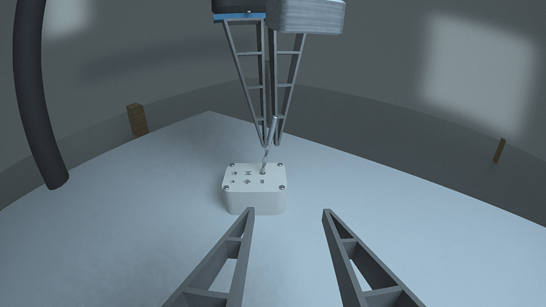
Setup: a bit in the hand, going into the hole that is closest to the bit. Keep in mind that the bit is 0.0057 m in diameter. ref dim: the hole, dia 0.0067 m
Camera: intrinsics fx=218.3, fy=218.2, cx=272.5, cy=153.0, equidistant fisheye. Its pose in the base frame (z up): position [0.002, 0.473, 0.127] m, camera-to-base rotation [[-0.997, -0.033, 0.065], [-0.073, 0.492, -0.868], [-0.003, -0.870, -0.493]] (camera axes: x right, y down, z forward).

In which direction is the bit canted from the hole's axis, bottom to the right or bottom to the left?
left
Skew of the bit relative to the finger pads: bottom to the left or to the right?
left
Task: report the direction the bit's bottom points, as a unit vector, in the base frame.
[0.22, 0.01, -0.98]
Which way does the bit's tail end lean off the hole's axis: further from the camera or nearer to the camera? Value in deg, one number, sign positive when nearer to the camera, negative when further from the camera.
1.4
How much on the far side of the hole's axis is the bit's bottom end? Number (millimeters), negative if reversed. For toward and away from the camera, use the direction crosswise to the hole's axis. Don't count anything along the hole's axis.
0.0
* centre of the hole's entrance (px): (262, 172)
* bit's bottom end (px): (262, 172)
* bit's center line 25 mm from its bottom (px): (266, 152)
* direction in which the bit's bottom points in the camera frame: [-0.21, 0.85, 0.49]
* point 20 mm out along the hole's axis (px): (261, 157)
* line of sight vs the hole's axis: 55.4°
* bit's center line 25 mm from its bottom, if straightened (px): (261, 152)
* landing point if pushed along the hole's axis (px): (262, 173)
